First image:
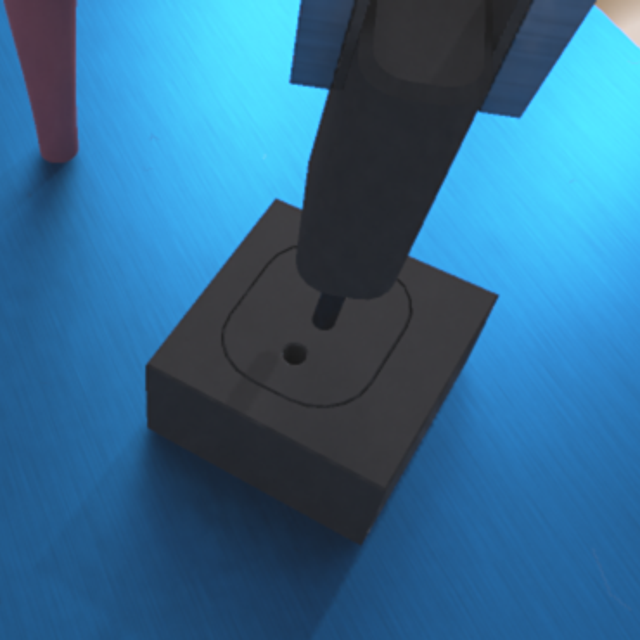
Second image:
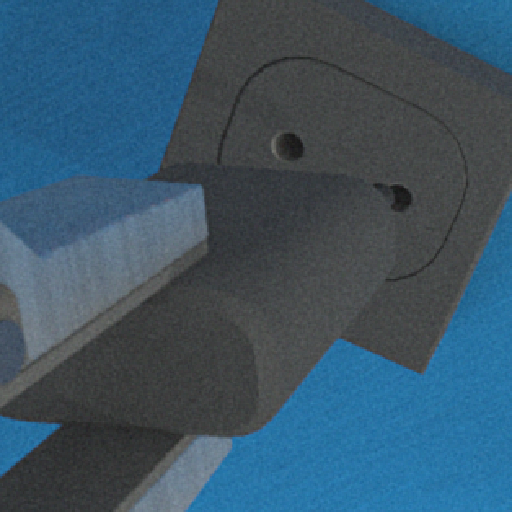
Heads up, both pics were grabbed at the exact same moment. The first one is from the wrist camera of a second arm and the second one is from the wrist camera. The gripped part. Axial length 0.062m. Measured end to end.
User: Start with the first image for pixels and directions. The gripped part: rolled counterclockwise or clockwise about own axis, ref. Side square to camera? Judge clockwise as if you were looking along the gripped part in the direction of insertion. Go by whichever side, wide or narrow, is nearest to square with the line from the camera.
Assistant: Counterclockwise
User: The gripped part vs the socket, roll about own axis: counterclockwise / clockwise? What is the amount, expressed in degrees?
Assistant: Counterclockwise, 23.0°
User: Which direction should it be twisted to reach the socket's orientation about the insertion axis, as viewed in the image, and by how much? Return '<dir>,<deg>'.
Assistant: clockwise,23.0
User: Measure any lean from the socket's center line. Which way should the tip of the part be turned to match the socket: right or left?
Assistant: Right
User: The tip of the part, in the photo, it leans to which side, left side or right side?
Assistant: left
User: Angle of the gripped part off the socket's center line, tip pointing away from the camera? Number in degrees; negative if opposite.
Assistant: 2.8
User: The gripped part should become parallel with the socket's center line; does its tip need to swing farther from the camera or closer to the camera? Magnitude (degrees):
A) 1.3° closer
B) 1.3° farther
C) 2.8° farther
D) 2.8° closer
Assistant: D
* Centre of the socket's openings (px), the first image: (317,321)
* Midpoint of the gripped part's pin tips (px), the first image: (327,280)
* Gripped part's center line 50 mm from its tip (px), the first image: (404,72)
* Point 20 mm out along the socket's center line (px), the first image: (332,254)
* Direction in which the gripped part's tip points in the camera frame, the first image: [-0.02, 0.46, 0.89]
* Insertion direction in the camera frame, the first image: [0.04, 0.52, 0.85]
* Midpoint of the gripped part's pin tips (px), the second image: (320,190)
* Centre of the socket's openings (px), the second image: (343,173)
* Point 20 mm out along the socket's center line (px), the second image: (306,200)
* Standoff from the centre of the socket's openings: 12.8 mm
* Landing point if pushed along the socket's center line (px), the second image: (342,174)
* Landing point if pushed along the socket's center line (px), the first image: (317,321)
